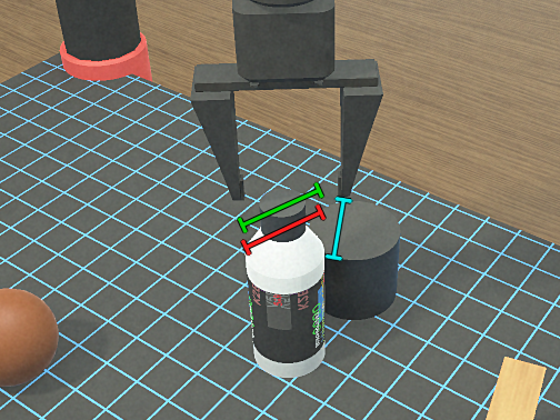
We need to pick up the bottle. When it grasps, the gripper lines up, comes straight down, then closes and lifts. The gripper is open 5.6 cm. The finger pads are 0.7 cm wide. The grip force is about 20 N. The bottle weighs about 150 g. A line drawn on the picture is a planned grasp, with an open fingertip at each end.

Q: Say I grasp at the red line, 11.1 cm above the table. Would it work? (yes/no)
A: yes
